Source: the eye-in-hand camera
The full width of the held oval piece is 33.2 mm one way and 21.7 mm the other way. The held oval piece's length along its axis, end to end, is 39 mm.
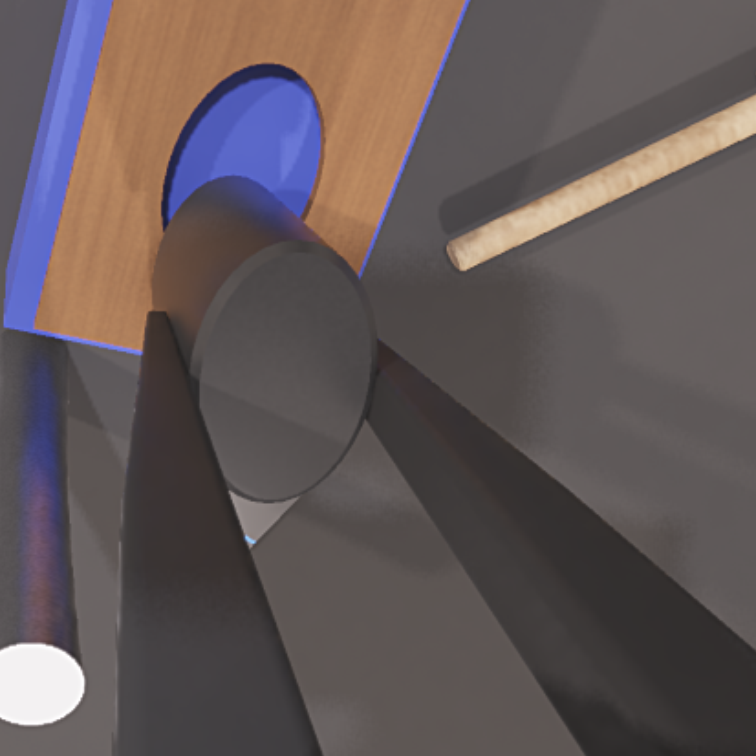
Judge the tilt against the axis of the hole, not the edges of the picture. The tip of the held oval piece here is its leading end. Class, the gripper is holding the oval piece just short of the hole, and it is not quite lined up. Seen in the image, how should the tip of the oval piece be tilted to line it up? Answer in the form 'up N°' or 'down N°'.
up 3°
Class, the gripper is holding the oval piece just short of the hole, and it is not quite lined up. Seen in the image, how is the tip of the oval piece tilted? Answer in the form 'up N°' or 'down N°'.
down 3°
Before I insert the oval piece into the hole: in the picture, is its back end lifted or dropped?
Lifted
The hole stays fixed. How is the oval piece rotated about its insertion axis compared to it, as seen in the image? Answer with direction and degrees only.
counterclockwise 12 degrees
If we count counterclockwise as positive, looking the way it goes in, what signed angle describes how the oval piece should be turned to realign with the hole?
-12°
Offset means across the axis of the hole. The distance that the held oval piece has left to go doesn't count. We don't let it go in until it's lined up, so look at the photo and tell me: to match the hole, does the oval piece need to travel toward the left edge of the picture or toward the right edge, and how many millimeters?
Toward the right edge, 2.3 mm
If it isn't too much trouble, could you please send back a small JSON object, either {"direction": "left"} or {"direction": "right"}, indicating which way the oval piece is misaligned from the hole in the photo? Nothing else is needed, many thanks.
{"direction": "left"}
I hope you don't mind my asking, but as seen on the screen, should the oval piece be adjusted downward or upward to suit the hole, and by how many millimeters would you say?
Upward, 14.9 mm
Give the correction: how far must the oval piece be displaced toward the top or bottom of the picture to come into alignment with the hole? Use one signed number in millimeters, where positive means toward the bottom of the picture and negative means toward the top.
-14.9 mm
